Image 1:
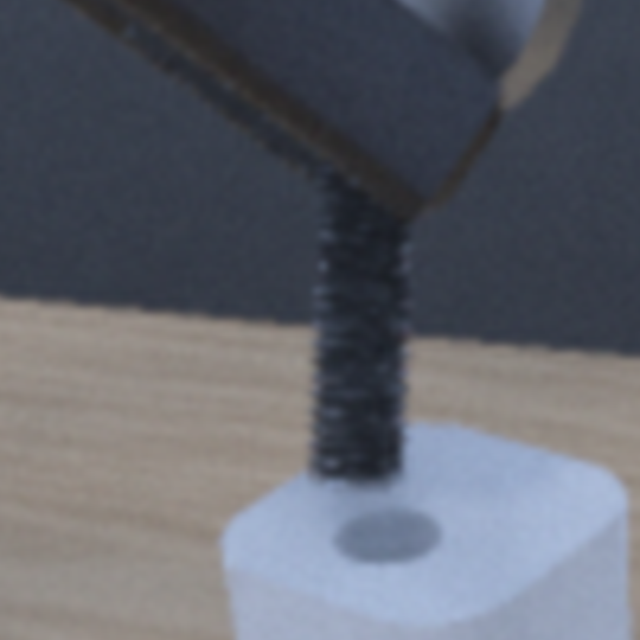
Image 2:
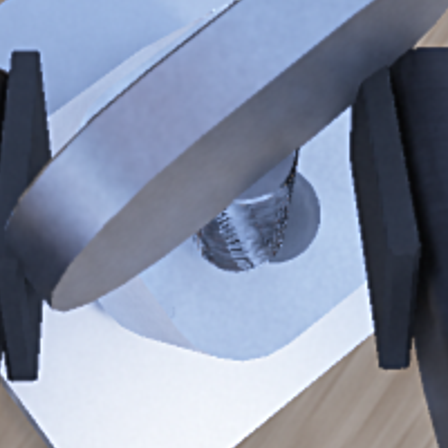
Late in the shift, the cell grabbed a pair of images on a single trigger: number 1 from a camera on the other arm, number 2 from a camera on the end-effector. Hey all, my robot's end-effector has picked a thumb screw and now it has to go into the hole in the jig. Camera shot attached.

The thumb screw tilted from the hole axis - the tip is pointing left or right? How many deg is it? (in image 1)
8.2° left
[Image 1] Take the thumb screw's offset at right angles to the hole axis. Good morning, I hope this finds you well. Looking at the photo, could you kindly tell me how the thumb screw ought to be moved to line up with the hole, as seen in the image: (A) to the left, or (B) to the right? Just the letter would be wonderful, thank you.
B
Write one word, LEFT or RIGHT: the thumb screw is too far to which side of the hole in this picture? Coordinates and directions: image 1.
LEFT
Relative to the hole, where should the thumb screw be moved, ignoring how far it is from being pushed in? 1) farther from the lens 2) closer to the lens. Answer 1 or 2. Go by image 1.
2
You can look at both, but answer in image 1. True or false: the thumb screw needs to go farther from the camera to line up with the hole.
False
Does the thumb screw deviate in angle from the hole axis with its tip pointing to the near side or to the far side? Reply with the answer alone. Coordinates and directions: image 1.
Near side
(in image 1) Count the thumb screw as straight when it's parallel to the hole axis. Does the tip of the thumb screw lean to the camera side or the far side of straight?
It leans to the camera side, by 16.6°.
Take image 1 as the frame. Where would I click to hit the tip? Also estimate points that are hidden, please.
(356, 480)
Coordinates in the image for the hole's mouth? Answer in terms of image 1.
(388, 536)
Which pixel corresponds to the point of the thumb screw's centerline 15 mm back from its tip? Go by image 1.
(361, 323)
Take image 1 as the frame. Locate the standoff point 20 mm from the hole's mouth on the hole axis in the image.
(368, 344)
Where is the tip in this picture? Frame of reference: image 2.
(237, 228)
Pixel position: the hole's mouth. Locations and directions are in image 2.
(274, 213)
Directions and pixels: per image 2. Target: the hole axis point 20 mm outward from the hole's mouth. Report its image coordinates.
(334, 210)
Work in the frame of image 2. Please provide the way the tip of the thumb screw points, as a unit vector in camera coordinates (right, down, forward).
[0.02, 0.29, 0.96]
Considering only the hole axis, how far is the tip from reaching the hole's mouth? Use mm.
4 mm
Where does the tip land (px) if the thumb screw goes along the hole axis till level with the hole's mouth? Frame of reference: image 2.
(227, 228)
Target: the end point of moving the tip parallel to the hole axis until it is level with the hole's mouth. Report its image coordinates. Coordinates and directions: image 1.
(360, 515)
